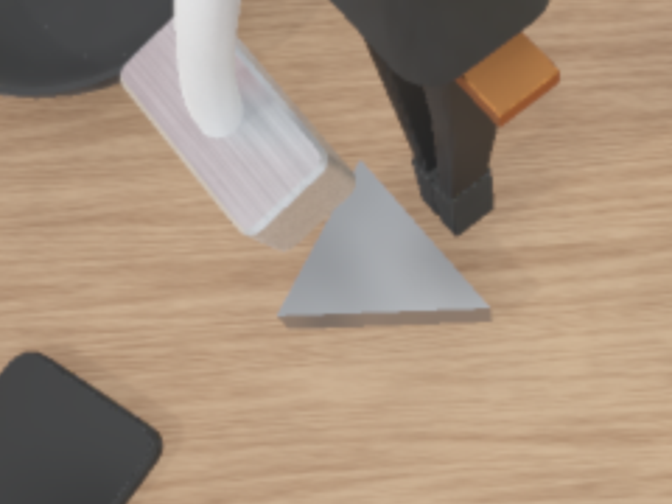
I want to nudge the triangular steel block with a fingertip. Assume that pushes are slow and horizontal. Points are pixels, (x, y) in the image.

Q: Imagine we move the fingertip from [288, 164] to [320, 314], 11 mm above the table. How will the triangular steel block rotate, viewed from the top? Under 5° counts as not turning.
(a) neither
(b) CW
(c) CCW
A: c
